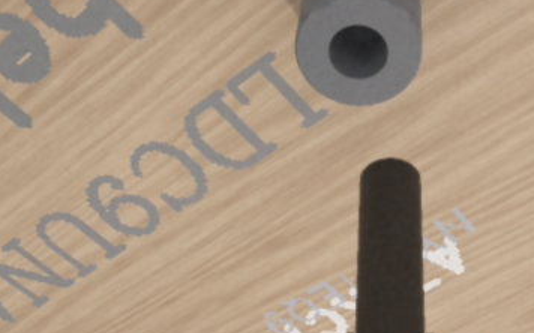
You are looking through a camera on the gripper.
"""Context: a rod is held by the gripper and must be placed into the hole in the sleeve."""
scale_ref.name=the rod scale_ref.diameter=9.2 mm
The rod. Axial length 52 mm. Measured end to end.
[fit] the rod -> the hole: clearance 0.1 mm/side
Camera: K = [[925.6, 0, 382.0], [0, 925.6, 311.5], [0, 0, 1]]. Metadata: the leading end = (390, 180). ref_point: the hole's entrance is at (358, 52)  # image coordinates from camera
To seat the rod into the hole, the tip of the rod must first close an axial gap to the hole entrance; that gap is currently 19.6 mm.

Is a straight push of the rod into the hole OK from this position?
No. Swing the rod's rear end 5.7° nearer to the camera, pivoting on its leading end. Shift the rod 5.8 mm to the left and 9.7 mm nearer to the camera. Then guide it straight in.
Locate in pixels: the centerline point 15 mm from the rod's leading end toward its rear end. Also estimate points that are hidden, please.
(390, 255)
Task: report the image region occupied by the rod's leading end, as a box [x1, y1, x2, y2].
[359, 157, 420, 202]
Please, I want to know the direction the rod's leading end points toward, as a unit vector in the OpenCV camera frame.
[0.01, -0.78, 0.63]
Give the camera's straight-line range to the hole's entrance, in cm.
15.0 cm
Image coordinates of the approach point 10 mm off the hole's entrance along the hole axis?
(355, 87)
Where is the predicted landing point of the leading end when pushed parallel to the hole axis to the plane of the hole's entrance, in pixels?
(391, 108)
